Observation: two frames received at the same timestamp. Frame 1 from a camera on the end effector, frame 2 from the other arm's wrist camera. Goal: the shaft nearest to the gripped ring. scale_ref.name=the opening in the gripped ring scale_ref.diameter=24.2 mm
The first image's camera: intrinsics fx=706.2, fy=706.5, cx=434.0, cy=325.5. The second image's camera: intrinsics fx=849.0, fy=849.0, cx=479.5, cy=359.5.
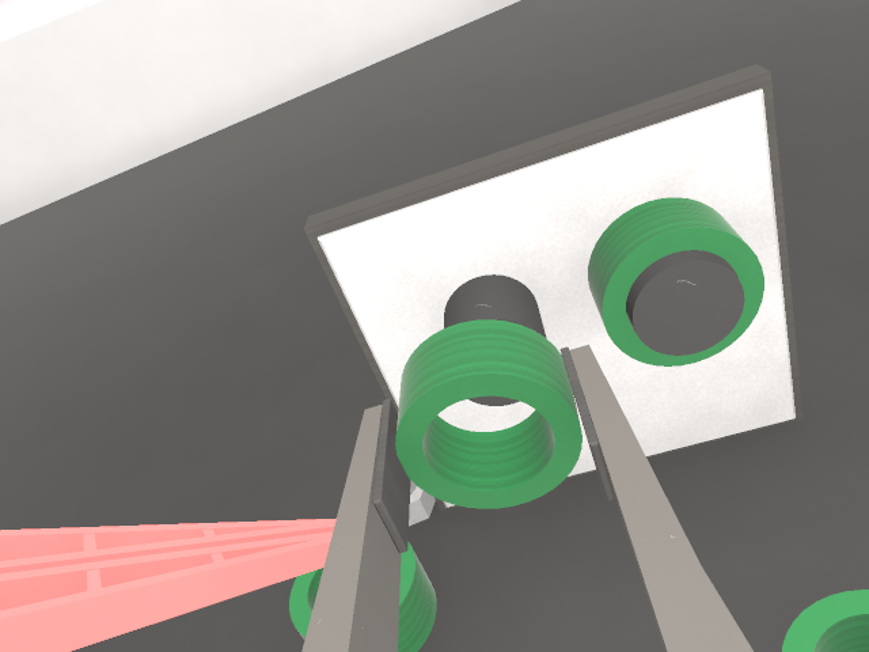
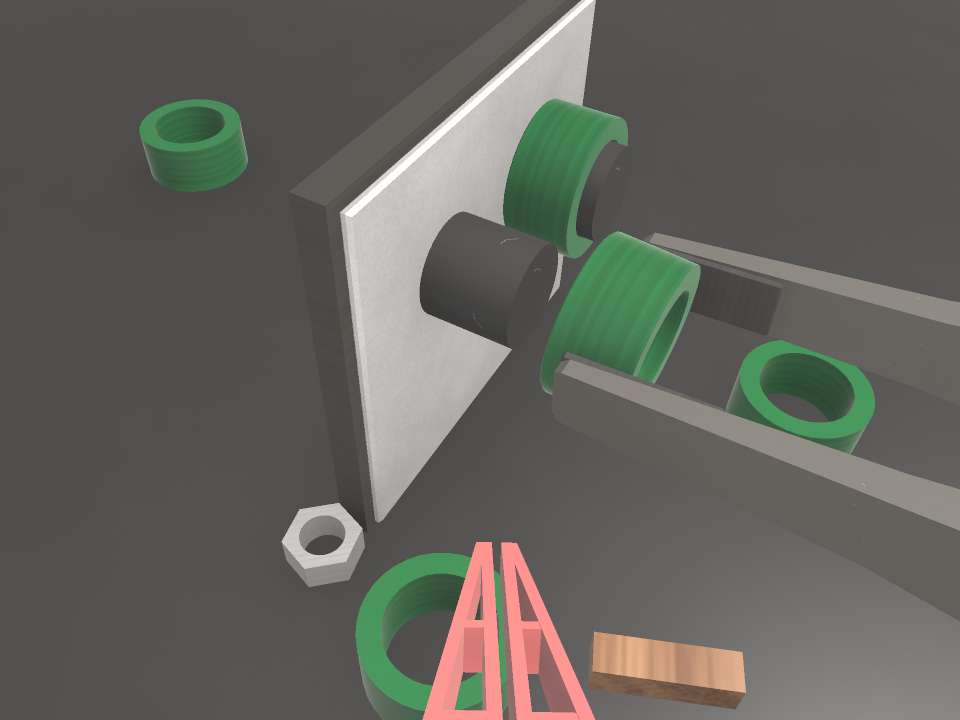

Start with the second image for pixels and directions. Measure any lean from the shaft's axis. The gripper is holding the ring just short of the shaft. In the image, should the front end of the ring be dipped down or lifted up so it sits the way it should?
down
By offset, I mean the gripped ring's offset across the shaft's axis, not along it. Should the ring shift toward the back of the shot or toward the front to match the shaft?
Toward the back
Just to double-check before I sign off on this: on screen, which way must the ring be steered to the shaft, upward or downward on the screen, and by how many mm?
Downward, 0.7 mm
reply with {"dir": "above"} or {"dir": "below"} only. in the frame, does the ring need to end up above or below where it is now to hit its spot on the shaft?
{"dir": "below"}
